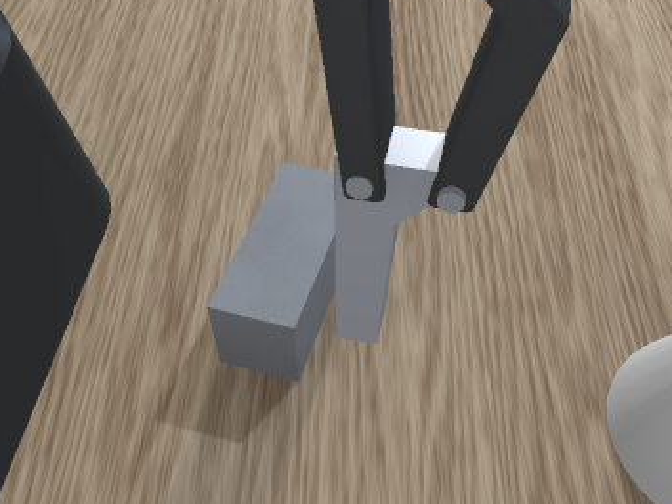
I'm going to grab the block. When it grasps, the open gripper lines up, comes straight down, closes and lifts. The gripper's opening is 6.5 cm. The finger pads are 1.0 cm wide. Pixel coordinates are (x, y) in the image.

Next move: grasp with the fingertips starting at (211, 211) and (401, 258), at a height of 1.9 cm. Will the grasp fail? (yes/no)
no
